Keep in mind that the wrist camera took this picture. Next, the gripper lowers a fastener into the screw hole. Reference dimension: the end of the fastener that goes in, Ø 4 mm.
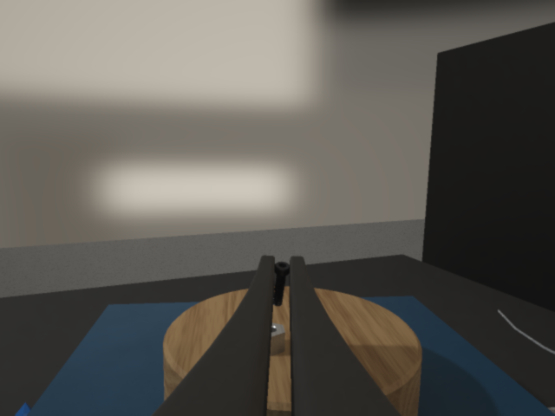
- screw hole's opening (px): (270, 329)
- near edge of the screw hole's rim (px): (269, 332)
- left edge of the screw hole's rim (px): (263, 328)
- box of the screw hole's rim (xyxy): [263, 326, 276, 332]
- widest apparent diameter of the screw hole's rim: 14 px
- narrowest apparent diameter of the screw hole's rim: 6 px
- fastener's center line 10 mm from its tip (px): (280, 283)
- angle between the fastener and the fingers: 78°
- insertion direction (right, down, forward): [-0.02, 0.99, 0.16]
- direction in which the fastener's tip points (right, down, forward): [-0.11, 0.90, 0.41]
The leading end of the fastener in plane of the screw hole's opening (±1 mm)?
no
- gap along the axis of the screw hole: 10.6 mm
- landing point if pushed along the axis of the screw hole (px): (277, 328)
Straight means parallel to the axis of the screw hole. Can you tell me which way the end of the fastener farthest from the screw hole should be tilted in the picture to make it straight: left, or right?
Left
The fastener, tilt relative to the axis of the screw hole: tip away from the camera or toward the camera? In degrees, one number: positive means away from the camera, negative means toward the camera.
+16
